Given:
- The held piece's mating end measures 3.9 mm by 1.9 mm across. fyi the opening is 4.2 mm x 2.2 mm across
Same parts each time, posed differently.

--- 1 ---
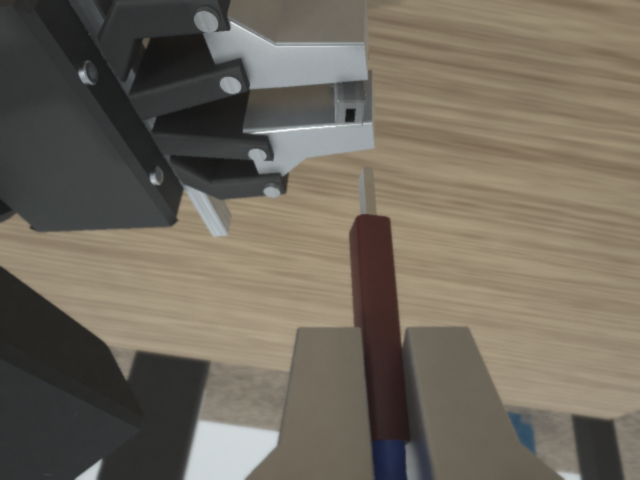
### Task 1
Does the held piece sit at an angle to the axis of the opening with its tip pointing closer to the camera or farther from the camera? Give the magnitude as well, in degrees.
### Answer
0.0°
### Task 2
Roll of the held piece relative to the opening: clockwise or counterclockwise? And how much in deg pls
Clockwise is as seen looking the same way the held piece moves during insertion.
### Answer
9.3° clockwise
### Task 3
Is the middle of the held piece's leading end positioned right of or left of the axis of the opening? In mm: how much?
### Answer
2.4 mm right
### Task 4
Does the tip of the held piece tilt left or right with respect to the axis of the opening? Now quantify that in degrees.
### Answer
0.0°
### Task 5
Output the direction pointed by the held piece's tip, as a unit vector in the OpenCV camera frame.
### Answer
[-0.01, -0.84, 0.54]

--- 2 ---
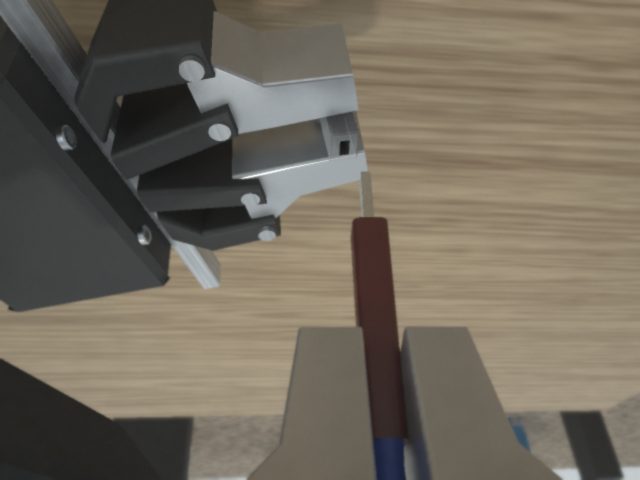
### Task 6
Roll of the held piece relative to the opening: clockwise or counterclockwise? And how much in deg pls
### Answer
0.0°
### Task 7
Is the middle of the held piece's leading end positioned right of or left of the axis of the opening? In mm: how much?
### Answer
2.4 mm right
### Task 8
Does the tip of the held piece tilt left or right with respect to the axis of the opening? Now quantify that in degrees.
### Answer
9.0° right
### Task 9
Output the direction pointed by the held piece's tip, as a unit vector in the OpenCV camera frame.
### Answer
[-0.01, -0.82, 0.57]

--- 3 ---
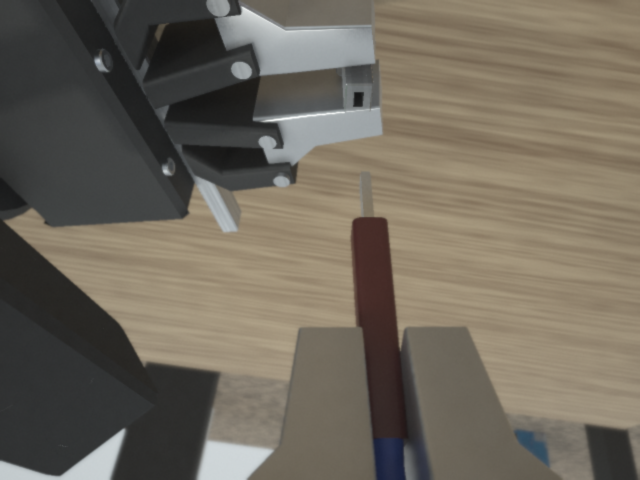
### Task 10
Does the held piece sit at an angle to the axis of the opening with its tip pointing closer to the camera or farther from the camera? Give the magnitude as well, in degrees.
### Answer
0.0°
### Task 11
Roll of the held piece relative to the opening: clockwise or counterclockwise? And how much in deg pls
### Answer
0.0°
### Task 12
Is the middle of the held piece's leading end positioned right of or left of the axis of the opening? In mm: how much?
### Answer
0.0 mm
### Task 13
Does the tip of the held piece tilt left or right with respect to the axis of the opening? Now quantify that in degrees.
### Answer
0.0°
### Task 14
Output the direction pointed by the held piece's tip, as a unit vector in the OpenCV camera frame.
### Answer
[-0.01, -0.82, 0.57]

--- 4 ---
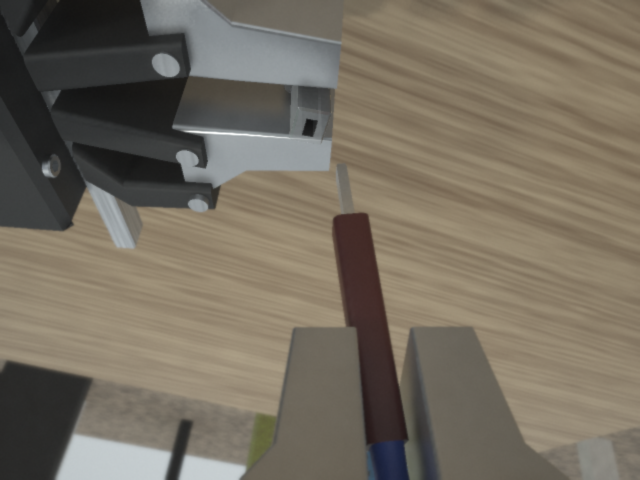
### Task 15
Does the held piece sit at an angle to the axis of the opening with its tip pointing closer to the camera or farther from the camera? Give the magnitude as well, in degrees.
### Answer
4.3° closer
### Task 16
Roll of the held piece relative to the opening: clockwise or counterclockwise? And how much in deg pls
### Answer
13.1° counterclockwise
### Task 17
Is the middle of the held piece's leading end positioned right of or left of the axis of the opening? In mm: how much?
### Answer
5.7 mm right
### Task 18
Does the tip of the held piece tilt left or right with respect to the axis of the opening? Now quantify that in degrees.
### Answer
5.7° left
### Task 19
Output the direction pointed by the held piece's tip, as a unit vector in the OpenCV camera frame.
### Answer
[-0.11, -0.86, 0.50]

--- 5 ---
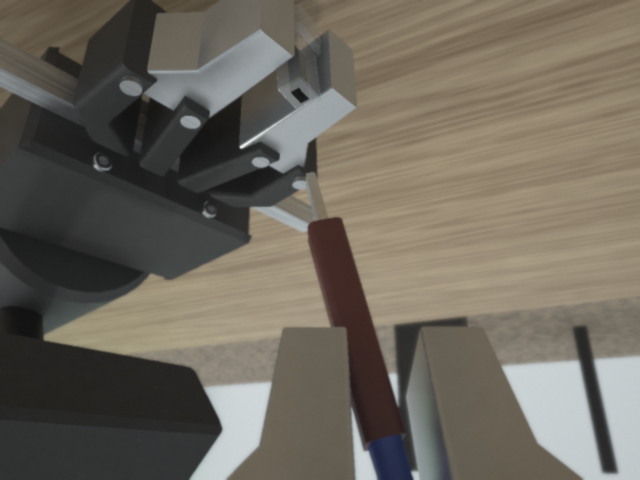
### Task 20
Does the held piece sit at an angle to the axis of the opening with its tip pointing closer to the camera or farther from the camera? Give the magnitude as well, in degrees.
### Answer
4.3° farther
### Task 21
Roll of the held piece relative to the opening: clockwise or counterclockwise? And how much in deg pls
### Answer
32.0° clockwise
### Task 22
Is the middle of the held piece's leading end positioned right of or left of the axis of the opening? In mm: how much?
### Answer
0.5 mm right
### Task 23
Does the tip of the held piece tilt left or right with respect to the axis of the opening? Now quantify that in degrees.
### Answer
8.0° left
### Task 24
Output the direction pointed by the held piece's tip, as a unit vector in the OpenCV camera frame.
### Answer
[-0.22, -0.81, 0.54]

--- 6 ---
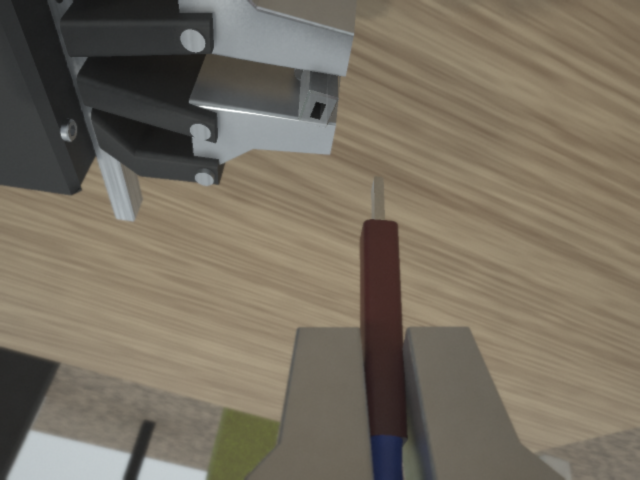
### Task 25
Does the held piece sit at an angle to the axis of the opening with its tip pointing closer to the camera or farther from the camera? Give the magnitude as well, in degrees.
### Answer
1.3° farther
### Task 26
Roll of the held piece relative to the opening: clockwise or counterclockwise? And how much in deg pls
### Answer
14.5° counterclockwise
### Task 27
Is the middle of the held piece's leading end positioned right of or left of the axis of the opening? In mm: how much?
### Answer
11.7 mm right
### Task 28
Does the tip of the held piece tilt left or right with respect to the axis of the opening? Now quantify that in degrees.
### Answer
1.7° right
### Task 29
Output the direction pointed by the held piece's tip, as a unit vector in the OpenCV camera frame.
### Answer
[0.05, -0.80, 0.60]

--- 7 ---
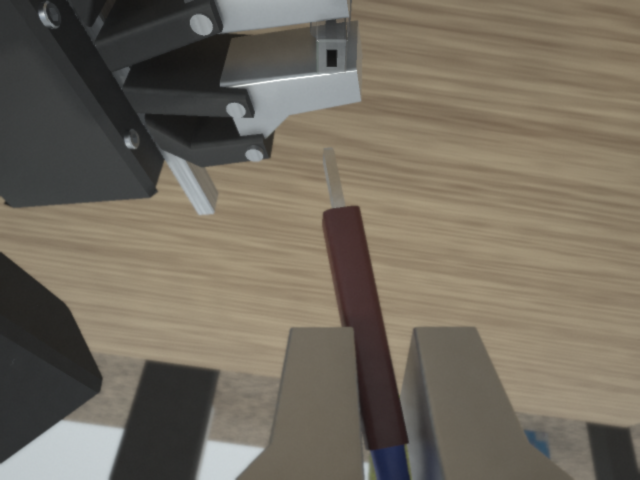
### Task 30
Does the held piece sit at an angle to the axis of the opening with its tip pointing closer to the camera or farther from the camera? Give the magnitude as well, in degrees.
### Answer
13.3° closer
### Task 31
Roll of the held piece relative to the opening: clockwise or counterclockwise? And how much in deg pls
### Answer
0.2° clockwise
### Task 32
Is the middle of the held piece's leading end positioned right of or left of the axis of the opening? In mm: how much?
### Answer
1.4 mm left
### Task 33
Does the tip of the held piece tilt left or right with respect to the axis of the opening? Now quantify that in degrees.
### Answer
8.6° left
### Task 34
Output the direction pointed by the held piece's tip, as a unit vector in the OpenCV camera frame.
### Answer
[-0.17, -0.92, 0.36]

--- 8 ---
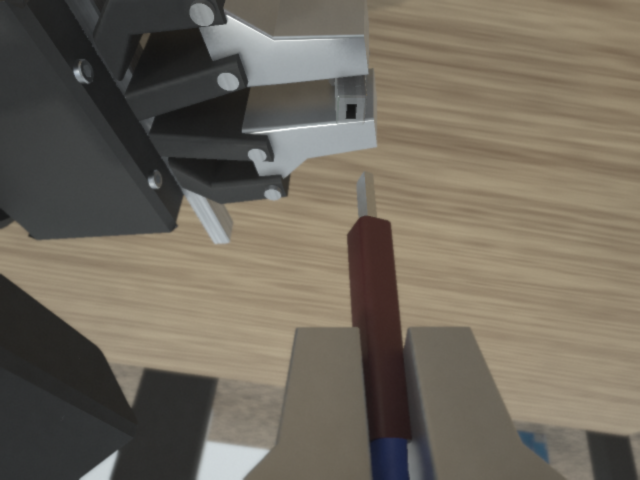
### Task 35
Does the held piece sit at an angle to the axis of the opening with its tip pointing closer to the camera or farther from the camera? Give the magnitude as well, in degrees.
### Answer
0.0°
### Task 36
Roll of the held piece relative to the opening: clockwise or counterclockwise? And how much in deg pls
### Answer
20.0° clockwise
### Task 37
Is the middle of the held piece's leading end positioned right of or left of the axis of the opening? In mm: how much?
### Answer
1.8 mm right
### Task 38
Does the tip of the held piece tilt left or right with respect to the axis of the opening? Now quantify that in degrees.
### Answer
0.0°
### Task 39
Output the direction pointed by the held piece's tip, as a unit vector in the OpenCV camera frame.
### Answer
[-0.01, -0.82, 0.57]
